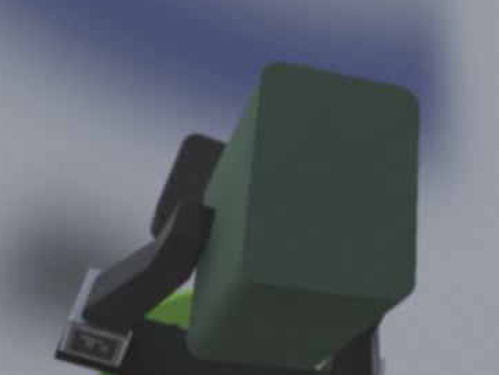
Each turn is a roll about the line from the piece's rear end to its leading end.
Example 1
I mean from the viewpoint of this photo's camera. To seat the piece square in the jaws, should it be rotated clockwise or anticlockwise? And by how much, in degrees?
Clockwise, 11 degrees
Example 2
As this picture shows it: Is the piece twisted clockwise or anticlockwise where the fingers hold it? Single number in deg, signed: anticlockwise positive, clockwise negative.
11
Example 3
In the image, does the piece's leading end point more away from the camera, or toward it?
Toward
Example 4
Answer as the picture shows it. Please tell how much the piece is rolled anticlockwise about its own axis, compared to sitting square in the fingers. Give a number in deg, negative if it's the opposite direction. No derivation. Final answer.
11
